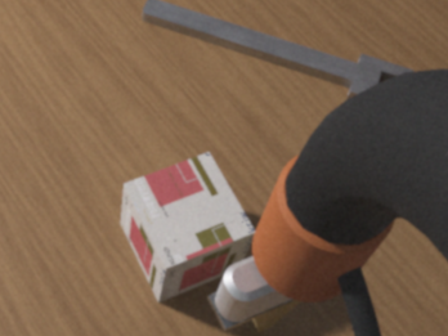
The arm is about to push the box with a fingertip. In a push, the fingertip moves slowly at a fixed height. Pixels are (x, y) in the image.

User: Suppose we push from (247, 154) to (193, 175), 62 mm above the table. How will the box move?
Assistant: It slides, and turns counterclockwise by about 15° (seen from above).
